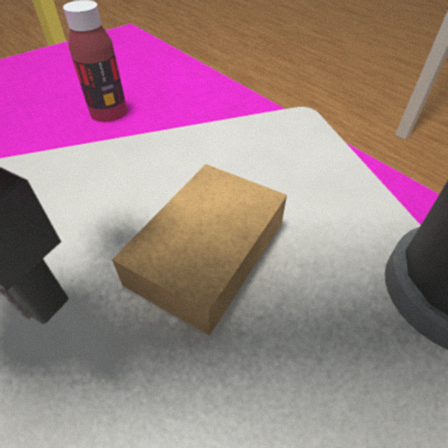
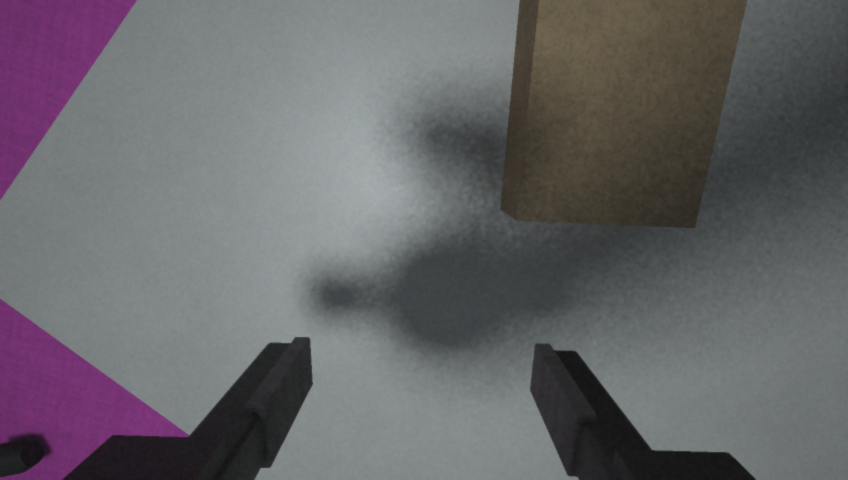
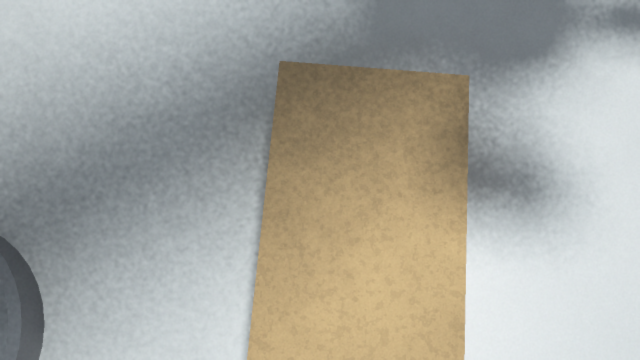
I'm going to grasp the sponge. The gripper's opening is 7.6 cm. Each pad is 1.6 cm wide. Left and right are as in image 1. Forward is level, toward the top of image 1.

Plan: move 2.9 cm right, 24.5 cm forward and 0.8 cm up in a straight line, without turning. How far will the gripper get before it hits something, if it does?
About 19.4 cm
